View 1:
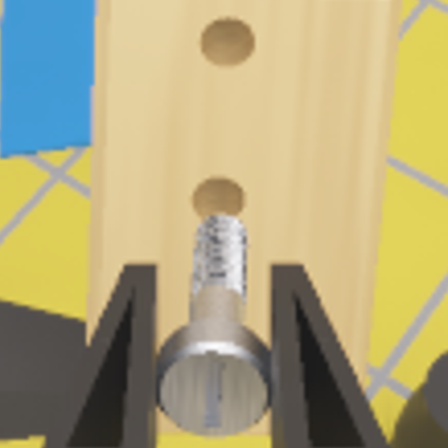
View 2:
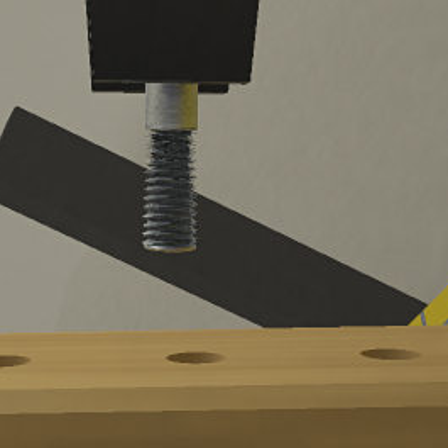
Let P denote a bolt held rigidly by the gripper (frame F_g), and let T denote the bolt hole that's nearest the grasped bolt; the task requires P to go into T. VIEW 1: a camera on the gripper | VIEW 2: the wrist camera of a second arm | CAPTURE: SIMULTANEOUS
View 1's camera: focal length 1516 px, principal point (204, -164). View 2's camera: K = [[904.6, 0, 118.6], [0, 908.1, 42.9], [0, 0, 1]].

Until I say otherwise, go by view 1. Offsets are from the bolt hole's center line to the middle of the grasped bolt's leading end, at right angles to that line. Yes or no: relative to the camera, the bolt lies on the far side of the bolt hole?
No
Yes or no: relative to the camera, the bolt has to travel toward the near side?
No
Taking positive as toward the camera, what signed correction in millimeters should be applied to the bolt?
-2.5 mm
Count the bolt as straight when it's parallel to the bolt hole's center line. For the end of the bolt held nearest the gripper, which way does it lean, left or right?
left
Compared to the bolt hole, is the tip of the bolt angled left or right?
Right.
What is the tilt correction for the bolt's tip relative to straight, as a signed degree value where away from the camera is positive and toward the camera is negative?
+2°
